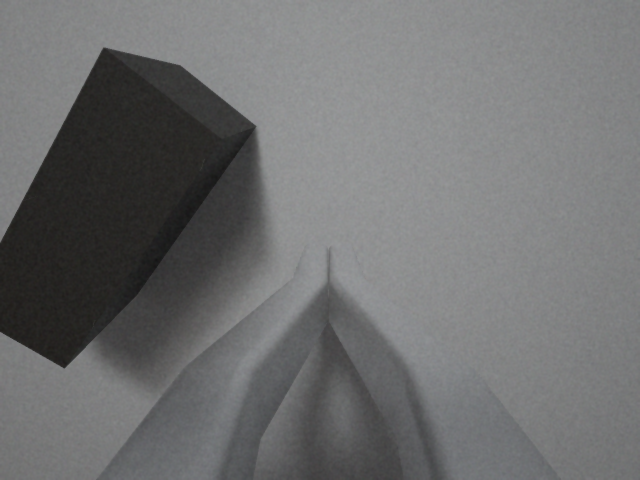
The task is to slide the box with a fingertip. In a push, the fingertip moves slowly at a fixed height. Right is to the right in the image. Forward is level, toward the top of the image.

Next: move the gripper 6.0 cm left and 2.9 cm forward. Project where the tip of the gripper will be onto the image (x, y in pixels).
(114, 171)

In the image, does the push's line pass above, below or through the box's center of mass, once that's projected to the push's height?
Above it

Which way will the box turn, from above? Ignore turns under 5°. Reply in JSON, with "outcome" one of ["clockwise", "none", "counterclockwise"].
{"outcome": "counterclockwise"}
